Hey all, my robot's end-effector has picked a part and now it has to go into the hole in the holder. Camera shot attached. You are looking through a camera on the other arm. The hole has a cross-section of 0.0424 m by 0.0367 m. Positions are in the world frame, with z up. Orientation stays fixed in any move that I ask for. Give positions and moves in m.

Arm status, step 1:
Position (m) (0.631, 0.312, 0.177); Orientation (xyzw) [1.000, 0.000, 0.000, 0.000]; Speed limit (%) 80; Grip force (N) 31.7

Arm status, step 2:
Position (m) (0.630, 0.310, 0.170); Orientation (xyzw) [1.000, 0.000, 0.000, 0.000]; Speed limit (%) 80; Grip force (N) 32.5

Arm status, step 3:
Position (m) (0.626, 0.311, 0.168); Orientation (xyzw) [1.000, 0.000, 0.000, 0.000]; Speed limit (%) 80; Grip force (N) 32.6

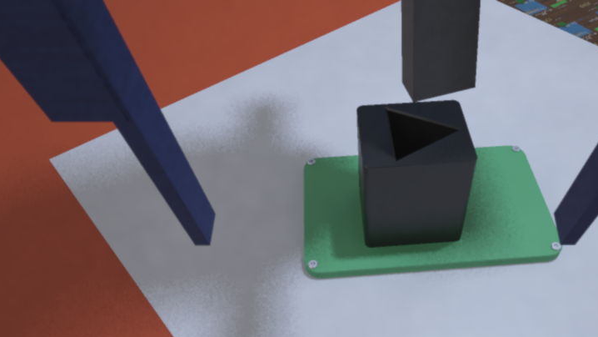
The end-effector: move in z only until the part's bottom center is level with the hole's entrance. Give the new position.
(0.626, 0.311, 0.144)

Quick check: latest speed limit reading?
80%

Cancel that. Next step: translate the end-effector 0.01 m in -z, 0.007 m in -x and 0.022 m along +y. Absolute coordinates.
(0.619, 0.333, 0.158)
